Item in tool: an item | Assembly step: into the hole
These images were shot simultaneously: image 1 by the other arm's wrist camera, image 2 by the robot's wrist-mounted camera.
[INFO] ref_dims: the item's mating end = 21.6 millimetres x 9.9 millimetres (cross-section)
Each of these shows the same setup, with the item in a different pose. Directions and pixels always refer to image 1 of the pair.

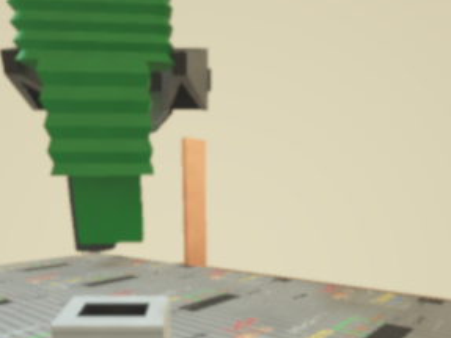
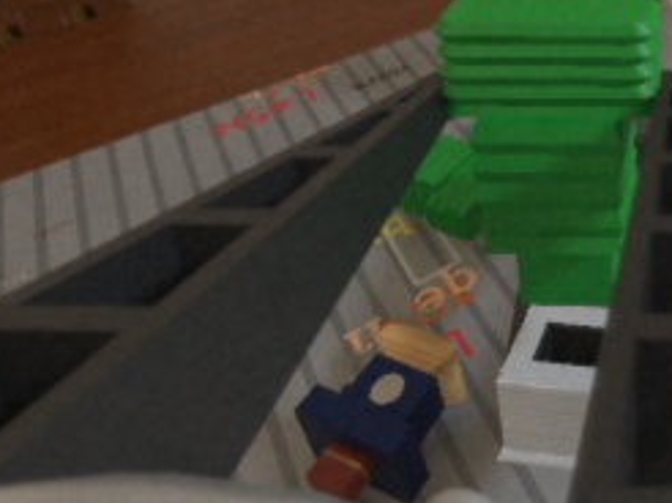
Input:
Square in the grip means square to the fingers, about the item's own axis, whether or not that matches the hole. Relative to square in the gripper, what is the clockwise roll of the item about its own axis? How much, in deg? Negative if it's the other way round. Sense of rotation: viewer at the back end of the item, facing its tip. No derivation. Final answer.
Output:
0
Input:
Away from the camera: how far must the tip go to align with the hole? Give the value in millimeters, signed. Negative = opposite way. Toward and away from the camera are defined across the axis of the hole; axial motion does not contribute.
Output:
-5.6
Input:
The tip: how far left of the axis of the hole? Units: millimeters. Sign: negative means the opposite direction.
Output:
-1.5
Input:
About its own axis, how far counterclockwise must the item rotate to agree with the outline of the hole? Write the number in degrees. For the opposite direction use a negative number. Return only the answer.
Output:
-7
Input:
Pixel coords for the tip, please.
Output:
[113, 239]

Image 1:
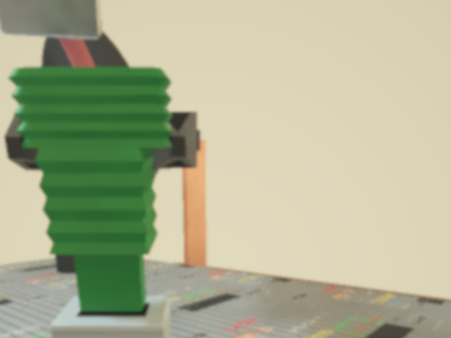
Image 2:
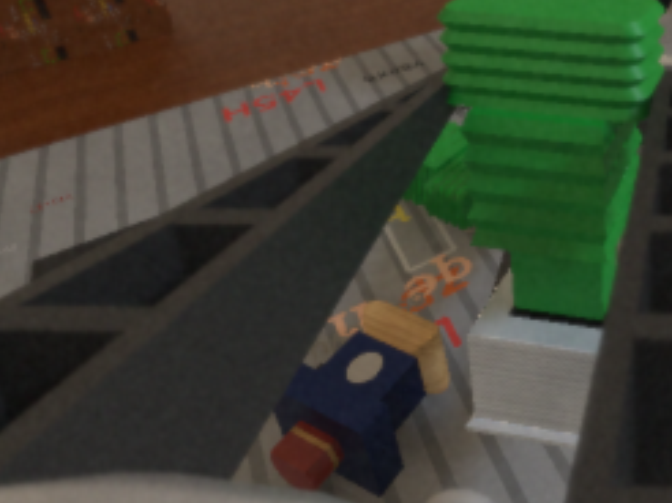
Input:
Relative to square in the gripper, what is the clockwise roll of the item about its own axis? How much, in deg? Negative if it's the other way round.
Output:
10
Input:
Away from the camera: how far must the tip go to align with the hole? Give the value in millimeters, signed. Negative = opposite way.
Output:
-0.1
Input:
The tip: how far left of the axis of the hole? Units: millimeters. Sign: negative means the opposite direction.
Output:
-0.1
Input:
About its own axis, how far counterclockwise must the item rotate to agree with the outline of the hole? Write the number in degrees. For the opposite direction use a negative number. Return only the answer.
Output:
0
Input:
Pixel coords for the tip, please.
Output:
[114, 306]

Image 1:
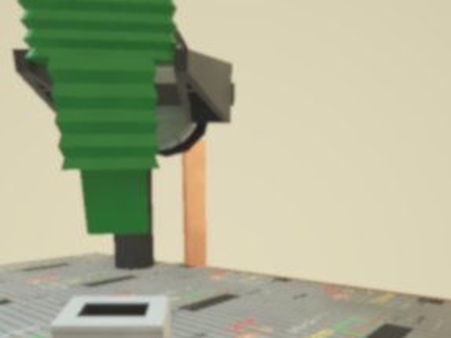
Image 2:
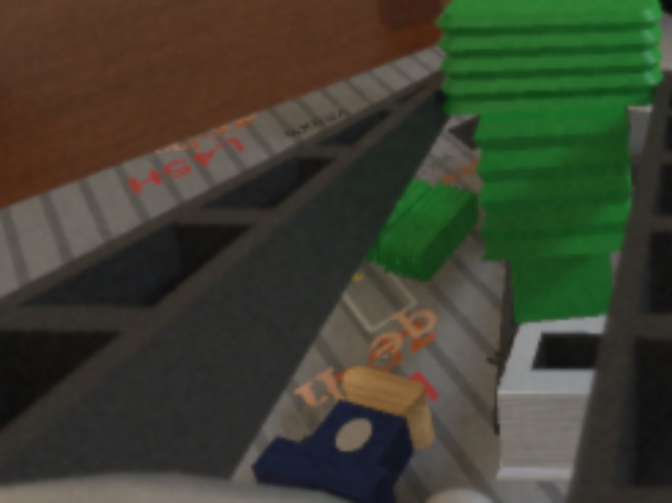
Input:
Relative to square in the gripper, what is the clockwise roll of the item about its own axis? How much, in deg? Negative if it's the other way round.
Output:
-9
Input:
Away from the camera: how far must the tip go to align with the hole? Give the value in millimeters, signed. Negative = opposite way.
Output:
-12.3
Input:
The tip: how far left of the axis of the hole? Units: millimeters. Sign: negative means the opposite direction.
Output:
-3.8
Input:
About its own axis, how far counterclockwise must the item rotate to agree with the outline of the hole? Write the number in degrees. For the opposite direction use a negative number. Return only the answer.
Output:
-9
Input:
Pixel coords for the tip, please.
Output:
[118, 230]

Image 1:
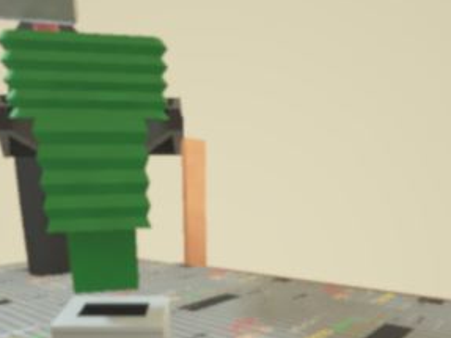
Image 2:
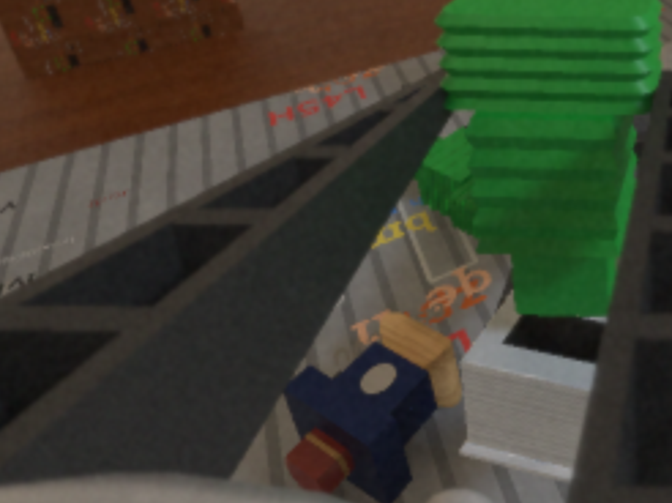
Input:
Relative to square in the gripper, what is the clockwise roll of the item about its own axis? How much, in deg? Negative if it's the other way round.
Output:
2
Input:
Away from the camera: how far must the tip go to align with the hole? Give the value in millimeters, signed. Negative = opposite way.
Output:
0.5
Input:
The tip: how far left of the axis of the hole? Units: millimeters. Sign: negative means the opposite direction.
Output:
1.8
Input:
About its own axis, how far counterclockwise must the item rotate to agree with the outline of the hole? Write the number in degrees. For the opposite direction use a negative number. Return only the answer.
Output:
-12
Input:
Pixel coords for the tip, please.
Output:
[107, 286]

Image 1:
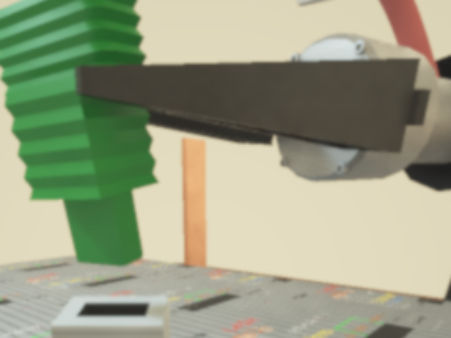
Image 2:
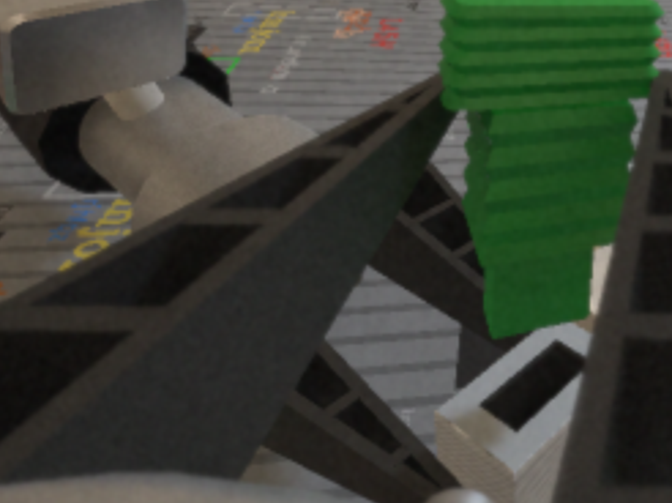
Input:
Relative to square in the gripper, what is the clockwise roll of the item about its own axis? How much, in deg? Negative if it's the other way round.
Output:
-27
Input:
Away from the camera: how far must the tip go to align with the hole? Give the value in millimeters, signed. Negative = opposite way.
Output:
-0.1
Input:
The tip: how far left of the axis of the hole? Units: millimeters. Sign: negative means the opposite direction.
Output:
0.0
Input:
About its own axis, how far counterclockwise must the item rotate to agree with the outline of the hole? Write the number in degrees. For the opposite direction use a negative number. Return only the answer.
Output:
30
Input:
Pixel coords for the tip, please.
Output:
[110, 260]

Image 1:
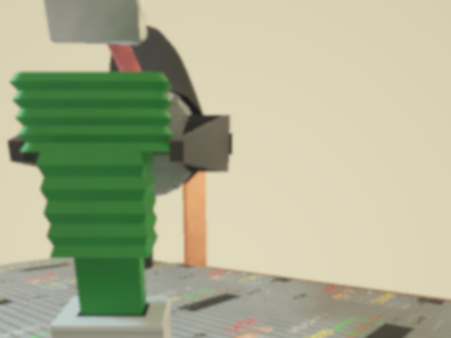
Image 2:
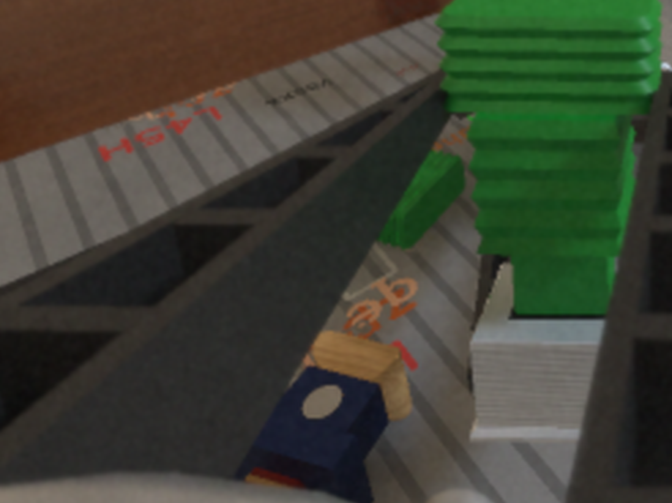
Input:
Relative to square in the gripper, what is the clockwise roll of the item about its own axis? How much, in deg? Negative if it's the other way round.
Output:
0
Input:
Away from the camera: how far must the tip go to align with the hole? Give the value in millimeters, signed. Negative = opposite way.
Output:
0.0
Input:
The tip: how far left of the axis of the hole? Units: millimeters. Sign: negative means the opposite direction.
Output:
0.0
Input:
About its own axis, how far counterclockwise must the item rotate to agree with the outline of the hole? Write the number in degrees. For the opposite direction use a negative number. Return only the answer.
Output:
0
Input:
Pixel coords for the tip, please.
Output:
[114, 308]
